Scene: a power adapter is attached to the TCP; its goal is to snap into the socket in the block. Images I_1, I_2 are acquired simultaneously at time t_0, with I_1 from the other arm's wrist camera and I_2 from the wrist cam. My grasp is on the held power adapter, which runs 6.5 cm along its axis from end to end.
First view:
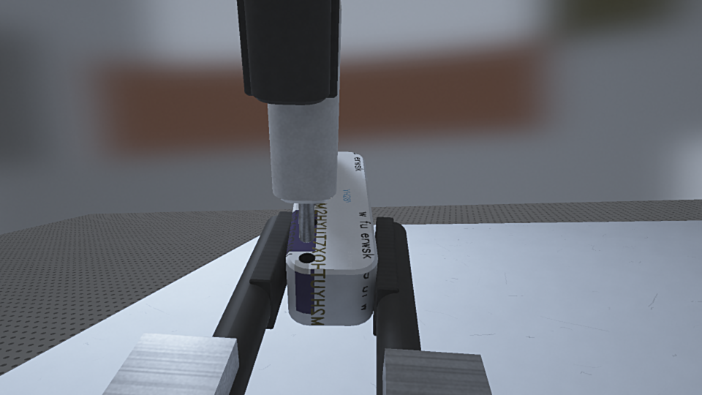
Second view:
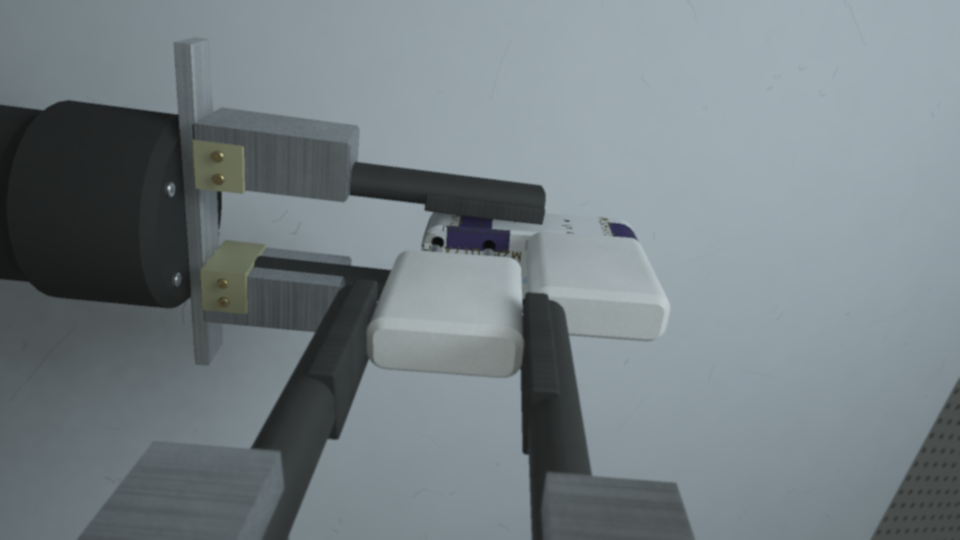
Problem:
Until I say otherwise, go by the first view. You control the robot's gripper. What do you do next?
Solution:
It's lined up and straight, so slide it straight in.
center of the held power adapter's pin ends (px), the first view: (308, 220)
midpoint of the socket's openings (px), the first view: (308, 239)
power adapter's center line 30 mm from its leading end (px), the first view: (307, 130)
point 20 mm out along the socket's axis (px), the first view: (308, 184)
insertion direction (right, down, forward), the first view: [-0.04, 0.86, 0.51]
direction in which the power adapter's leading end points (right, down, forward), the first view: [-0.04, 0.86, 0.51]
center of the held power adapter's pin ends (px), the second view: (462, 251)
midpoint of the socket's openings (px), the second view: (463, 244)
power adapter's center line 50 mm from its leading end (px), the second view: (449, 322)
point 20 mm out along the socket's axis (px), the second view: (459, 267)
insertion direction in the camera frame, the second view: [0.05, -0.43, 0.90]
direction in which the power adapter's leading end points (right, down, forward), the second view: [0.05, -0.43, 0.90]
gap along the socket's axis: 7.0 mm
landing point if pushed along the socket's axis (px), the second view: (463, 244)
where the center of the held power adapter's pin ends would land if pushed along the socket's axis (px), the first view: (308, 239)
